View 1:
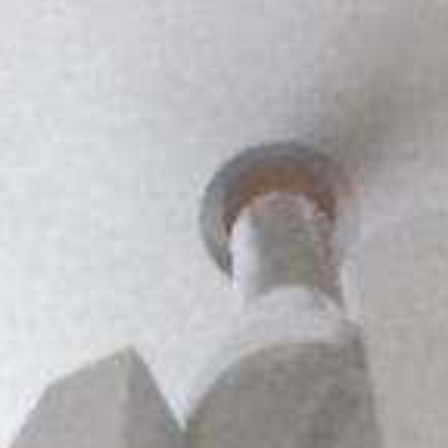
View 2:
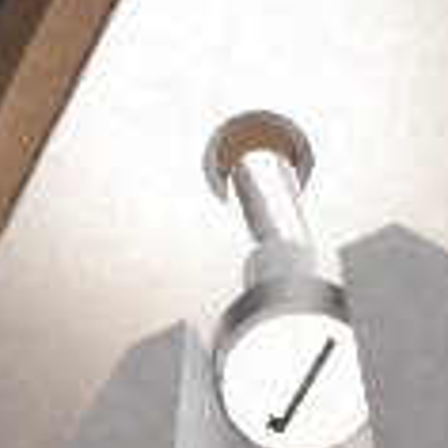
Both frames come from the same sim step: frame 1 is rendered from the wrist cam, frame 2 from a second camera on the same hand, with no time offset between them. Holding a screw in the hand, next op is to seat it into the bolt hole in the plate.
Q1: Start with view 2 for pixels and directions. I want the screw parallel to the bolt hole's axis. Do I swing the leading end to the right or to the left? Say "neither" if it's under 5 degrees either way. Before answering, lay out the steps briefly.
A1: Leading end at (261, 181)
30 mm back along its center line: (293, 347)
If it were straight, that would be at (294, 346)
The difference has a component of 0.9 px to the left
At about 14.69 px/mm, that's 0.9 / 14.69 = 0.1 mm
Its tail end leans asin(0.1 / 30) = 0° that way
=> neither
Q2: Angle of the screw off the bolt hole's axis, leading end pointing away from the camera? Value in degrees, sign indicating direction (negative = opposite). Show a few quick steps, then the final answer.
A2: If it were straight, the screw would be seen about 22° from end-on
It's seen about 23° from end-on
Its tail end leans 23 - 22 = 1° further from the camera, so its leading end points nearer to the camera
=> -1
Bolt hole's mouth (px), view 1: (280, 218)
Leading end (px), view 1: (281, 237)
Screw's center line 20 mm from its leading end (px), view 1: (294, 350)
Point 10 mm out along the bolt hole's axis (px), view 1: (285, 268)
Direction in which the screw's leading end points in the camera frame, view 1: [0.05, -0.22, 0.97]
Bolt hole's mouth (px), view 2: (257, 162)
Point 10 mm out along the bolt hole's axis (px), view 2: (266, 207)
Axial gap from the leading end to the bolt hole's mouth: 4.2 mm
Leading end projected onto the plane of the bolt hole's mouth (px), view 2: (258, 163)
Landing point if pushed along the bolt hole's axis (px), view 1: (279, 217)
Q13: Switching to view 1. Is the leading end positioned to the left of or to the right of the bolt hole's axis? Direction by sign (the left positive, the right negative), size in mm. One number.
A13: 0.0
